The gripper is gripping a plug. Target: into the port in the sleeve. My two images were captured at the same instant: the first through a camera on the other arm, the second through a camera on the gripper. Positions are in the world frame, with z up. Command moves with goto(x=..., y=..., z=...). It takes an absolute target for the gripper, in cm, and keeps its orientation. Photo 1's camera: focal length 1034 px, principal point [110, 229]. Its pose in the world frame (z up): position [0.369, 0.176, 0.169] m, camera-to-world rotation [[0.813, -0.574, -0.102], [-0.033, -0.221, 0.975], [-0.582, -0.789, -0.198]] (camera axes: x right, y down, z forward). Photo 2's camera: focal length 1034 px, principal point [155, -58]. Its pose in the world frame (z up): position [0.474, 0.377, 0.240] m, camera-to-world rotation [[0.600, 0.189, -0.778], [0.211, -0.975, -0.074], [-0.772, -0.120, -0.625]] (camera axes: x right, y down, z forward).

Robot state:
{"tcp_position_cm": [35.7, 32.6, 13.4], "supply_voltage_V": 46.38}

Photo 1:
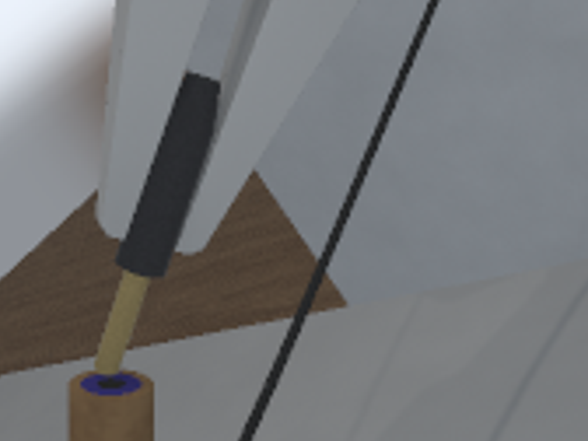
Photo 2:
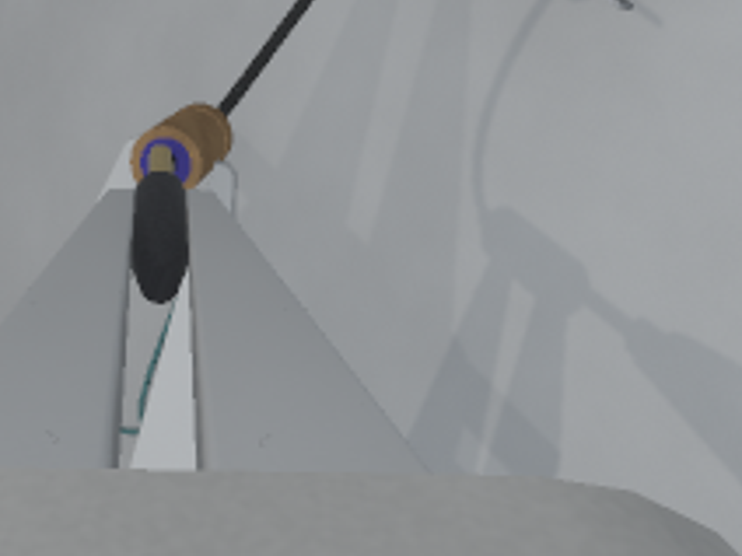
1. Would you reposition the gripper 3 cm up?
goto(x=35.7, y=32.6, z=16.4)
